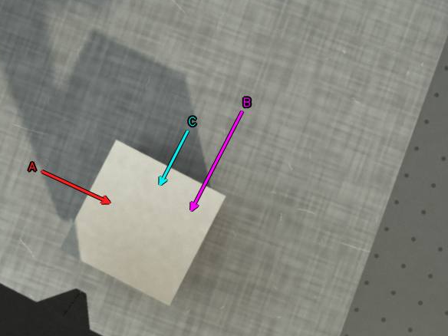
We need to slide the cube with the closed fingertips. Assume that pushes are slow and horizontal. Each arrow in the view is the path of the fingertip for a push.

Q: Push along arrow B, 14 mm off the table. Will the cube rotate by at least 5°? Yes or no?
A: Yes
